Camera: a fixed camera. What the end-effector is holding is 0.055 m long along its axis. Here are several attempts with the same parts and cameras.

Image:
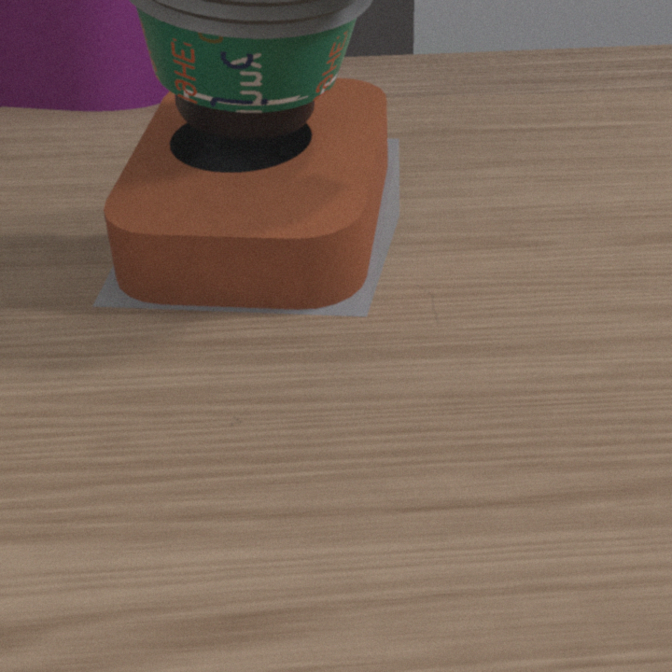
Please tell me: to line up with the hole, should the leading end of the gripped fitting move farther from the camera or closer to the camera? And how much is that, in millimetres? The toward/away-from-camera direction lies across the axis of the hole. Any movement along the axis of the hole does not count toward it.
closer, 2.7 mm
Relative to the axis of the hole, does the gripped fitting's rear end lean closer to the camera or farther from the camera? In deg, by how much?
closer, 4°

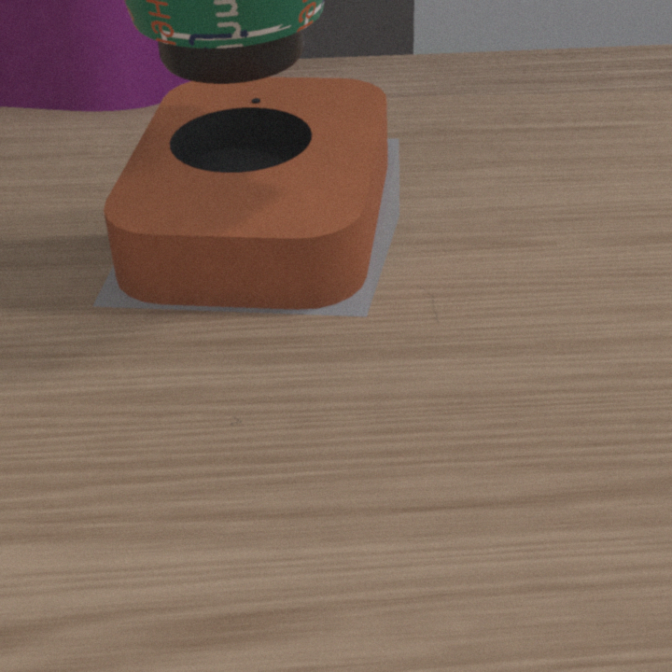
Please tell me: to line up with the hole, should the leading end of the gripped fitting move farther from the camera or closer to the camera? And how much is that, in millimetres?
0.0 mm
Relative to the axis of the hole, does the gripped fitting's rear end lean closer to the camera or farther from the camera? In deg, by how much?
0°

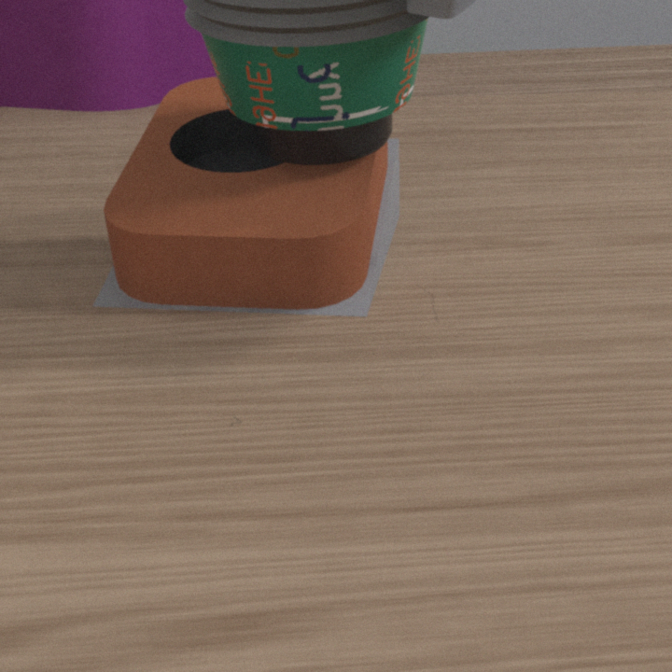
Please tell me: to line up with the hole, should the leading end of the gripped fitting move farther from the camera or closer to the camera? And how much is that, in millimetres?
farther, 6.5 mm
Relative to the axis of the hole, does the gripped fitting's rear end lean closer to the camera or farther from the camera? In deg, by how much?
farther, 4°

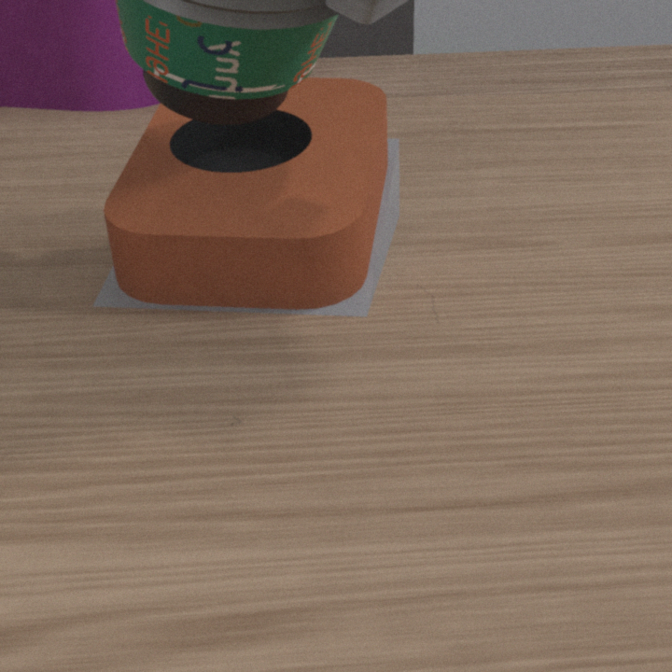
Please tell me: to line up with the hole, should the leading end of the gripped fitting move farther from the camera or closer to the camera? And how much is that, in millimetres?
farther, 4.7 mm
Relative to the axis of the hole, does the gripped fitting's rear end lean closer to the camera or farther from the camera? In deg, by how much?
closer, 10°

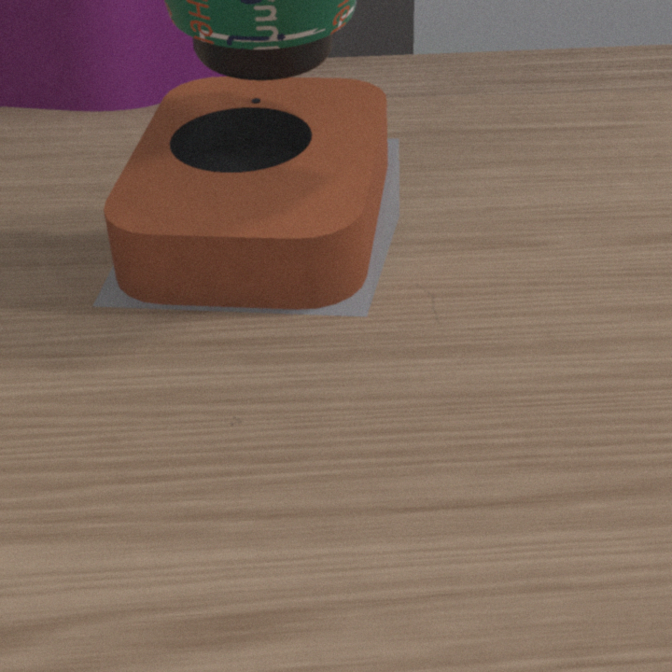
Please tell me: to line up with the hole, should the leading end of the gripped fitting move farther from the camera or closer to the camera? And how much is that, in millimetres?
closer, 6.9 mm
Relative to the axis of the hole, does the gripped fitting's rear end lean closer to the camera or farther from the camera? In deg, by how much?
closer, 5°

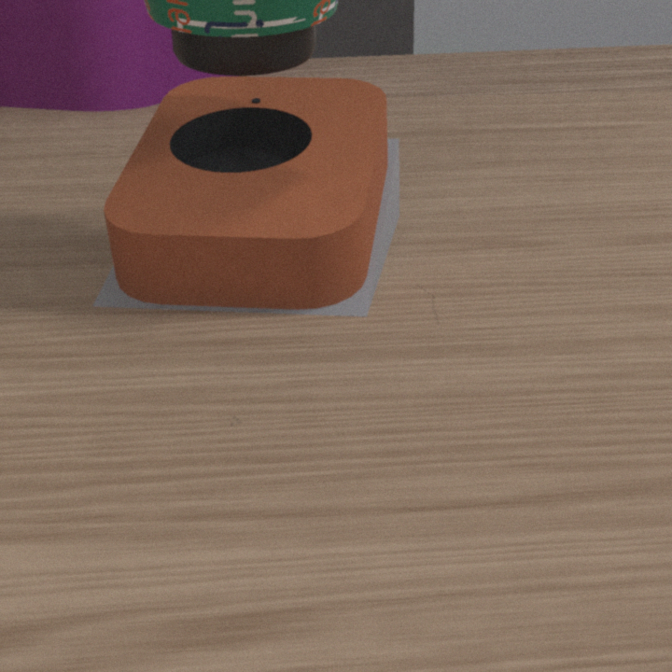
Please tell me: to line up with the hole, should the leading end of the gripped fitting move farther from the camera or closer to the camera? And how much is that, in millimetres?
closer, 2.8 mm
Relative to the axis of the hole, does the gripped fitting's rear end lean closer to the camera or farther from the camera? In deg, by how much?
farther, 4°
